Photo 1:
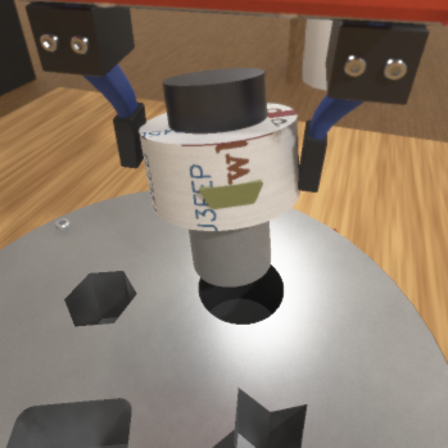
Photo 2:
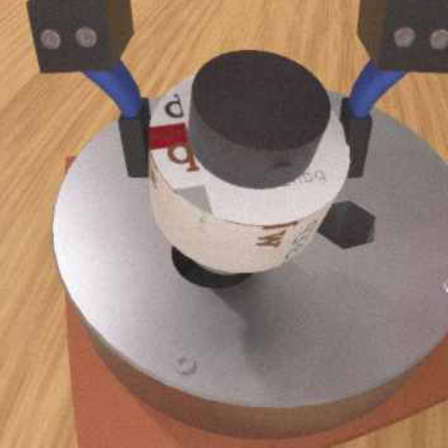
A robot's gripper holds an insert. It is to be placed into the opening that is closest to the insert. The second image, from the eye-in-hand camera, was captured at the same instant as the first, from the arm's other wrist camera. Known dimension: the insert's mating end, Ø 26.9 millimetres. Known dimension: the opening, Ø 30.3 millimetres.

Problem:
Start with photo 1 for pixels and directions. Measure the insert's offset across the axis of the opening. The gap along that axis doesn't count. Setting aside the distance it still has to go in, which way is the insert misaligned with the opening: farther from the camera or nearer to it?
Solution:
Farther
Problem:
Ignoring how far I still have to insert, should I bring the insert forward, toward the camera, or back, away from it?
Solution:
I should bring it forward.
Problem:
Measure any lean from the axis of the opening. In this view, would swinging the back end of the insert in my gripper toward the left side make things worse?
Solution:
Yes
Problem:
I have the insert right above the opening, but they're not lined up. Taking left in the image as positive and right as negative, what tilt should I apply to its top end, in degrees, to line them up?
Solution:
-5°
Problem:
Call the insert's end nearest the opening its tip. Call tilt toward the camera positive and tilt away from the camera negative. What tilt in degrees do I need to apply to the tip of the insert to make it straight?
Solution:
-12°
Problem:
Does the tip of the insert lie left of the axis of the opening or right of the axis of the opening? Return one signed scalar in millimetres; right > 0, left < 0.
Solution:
-3
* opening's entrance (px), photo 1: [241, 285]
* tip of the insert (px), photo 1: [232, 262]
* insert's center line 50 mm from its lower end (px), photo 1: [218, 122]
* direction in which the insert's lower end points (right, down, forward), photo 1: [0.10, 0.94, 0.31]
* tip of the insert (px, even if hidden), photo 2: [225, 237]
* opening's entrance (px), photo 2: [215, 251]
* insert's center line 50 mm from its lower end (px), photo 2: [251, 138]
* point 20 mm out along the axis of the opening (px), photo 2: [215, 211]
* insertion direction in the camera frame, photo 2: [-0.04, 0.78, 0.62]
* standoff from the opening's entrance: 9 mm
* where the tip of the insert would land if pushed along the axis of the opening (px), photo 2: [225, 255]
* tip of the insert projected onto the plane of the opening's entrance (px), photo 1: [232, 280]
